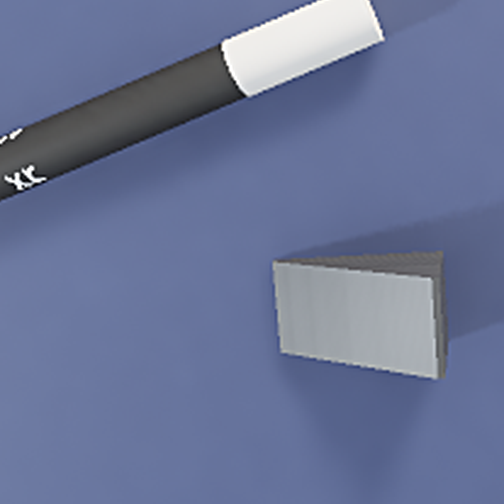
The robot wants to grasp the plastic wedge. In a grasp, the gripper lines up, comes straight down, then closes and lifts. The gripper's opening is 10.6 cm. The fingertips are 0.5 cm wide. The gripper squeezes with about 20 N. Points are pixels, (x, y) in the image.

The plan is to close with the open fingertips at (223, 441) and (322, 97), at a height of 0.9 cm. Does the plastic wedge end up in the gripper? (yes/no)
no
